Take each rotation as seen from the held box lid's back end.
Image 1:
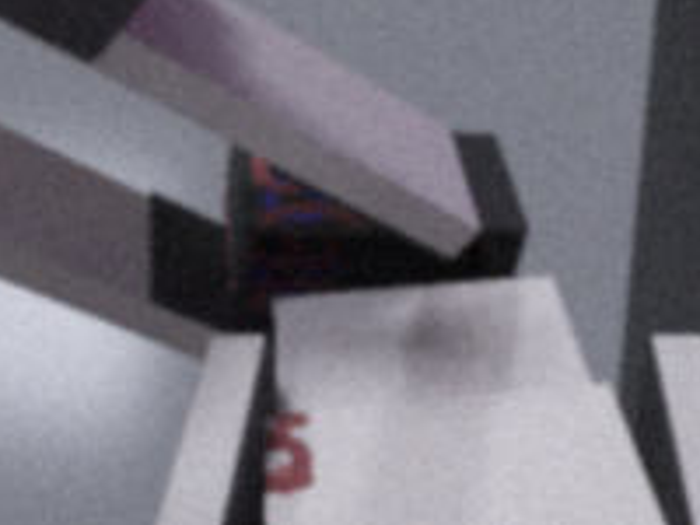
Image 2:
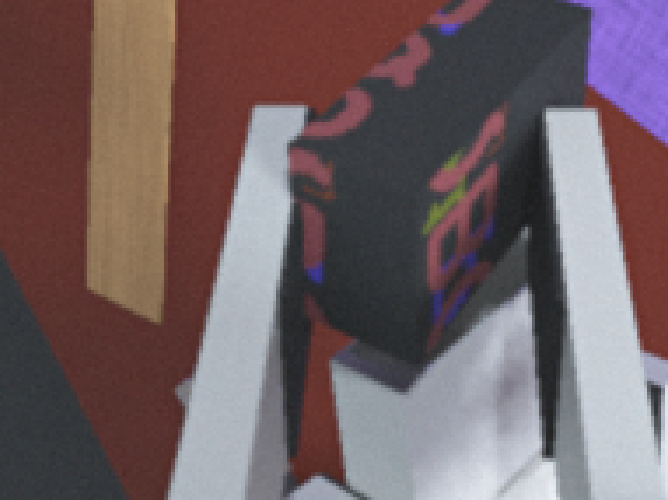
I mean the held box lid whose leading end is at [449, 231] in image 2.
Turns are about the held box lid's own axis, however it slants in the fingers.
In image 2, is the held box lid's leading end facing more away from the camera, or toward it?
away

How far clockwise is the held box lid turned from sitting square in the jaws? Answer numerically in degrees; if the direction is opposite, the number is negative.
30

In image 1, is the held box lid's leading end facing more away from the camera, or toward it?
toward
